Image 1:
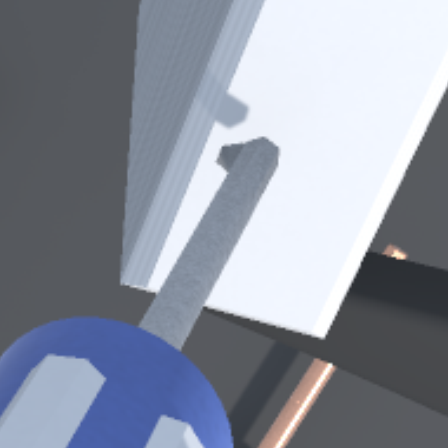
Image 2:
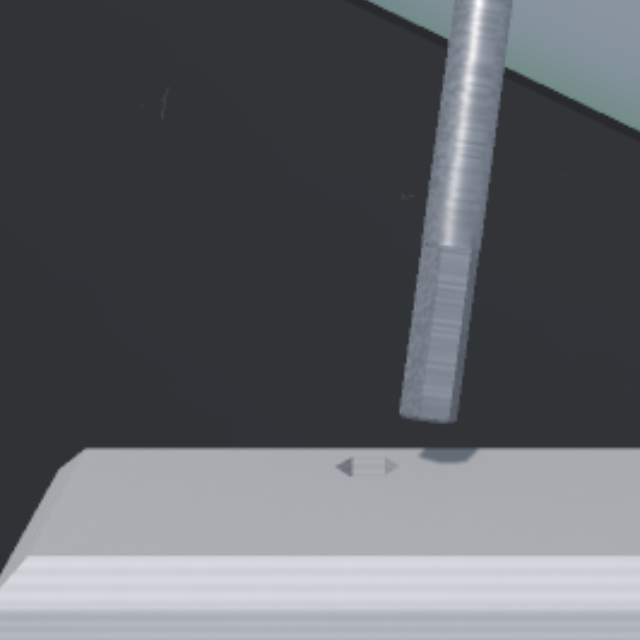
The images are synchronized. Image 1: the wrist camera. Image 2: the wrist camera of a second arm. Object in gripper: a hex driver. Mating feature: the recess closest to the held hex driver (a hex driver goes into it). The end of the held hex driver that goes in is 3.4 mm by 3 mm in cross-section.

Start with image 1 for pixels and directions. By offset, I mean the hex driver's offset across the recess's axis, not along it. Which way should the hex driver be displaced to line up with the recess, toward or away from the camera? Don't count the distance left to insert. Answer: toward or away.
away
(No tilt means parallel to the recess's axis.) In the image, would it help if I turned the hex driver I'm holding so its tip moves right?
No
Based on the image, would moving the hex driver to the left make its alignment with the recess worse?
No
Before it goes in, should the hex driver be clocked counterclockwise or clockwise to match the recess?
clockwise
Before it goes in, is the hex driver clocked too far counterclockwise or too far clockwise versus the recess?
counterclockwise
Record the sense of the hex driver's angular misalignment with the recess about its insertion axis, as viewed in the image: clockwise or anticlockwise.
anticlockwise
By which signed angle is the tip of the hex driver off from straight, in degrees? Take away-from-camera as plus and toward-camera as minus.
+13°
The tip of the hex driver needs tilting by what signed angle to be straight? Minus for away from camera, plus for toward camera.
+13°
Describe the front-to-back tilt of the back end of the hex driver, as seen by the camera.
Leaning toward the camera
